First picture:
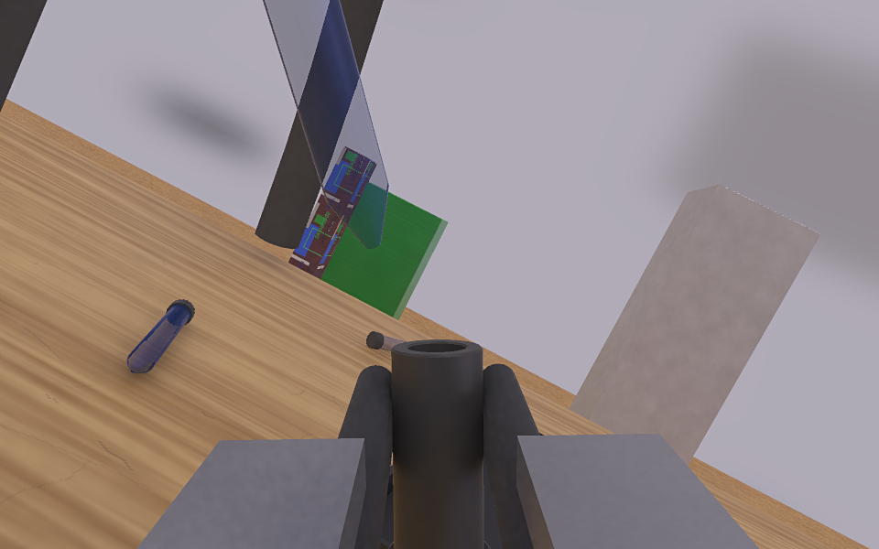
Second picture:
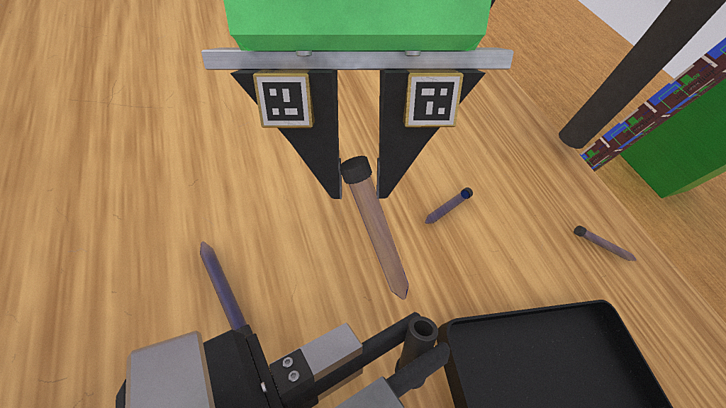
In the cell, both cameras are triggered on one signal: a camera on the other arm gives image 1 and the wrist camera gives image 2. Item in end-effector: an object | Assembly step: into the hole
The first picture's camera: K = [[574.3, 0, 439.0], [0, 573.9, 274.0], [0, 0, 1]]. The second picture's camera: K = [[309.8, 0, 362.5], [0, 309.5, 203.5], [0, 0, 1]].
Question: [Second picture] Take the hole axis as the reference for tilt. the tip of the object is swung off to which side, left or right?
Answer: right
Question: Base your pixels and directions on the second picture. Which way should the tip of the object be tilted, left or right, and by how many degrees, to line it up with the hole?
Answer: Left, 23 degrees
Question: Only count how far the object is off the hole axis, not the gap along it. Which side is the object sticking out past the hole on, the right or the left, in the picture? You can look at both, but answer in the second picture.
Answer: left
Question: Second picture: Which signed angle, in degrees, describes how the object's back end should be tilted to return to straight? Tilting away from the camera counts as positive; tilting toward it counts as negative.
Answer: +9°
